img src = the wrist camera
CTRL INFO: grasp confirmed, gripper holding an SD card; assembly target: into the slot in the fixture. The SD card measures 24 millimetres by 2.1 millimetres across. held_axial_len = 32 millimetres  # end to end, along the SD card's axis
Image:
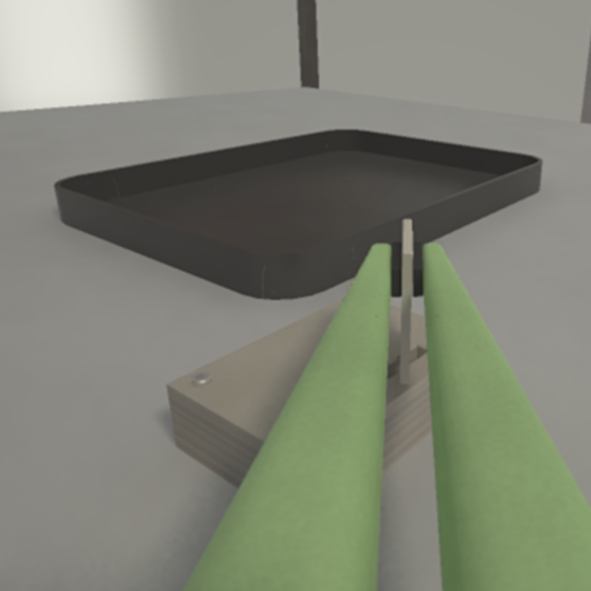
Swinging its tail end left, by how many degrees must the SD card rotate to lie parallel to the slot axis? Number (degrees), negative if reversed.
0
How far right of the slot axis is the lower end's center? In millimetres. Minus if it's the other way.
2.9
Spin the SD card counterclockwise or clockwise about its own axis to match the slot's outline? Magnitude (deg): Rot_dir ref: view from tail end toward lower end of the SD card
clockwise, 37°
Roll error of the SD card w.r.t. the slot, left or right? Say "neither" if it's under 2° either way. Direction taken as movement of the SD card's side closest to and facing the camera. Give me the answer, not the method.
right
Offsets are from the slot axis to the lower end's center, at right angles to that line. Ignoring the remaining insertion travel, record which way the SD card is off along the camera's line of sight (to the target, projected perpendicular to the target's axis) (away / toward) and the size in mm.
Away, 2.7 mm
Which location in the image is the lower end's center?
(404, 357)
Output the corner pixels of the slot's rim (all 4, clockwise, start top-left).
(350, 388), (417, 344), (429, 349), (364, 394)
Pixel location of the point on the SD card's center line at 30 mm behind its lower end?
(407, 243)
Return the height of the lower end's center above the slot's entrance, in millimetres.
1.2 mm
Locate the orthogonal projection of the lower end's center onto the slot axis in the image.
(392, 363)
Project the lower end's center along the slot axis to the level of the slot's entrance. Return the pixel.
(404, 362)
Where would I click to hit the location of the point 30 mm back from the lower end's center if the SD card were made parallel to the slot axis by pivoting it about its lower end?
(406, 243)
